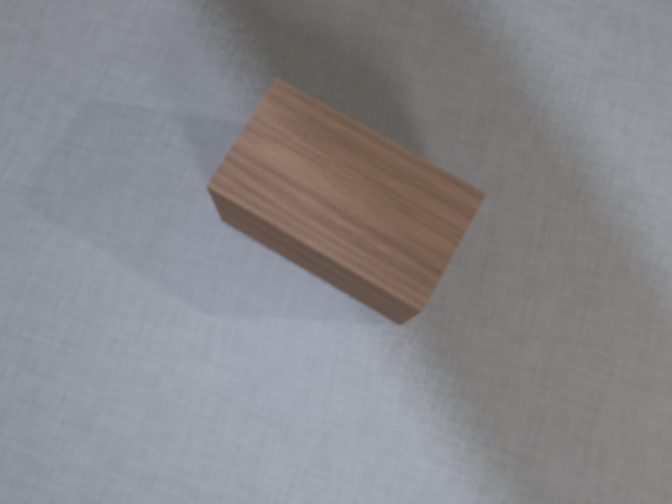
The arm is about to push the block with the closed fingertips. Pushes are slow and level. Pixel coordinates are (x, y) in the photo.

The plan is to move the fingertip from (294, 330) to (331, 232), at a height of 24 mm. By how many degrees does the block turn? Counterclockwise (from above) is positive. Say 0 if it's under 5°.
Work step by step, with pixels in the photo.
In the photo, it goes mostly up.
The center of mass is at (341, 208).
The push's line passes through the center of mass.
Pushing up, through the center of mass, slides it with almost no turn.
Answer: 0
